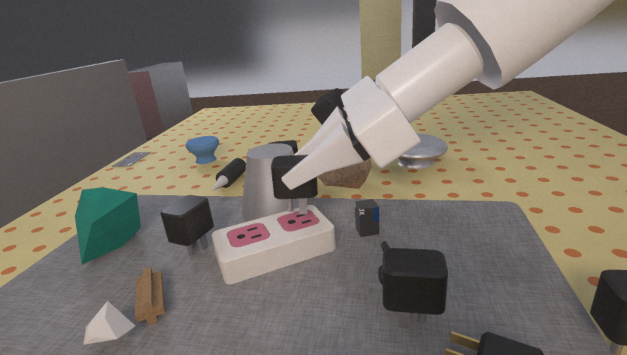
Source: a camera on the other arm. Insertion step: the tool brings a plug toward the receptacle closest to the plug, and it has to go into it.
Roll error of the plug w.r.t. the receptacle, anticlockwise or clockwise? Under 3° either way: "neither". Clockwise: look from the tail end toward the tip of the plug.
clockwise
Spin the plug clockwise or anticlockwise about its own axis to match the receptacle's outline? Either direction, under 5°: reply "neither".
anticlockwise
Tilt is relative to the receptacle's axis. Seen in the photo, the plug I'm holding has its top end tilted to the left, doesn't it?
No
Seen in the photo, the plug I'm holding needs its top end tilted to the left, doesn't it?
Yes
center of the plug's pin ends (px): [297, 210]
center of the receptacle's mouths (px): [298, 219]
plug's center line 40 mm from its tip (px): [294, 166]
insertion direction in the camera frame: [0.08, 0.91, 0.40]
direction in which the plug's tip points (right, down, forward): [0.05, 0.92, 0.39]
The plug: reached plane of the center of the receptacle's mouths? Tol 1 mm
no
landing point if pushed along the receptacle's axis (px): [298, 219]
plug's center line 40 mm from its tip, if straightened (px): [292, 167]
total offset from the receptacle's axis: 0.5 mm
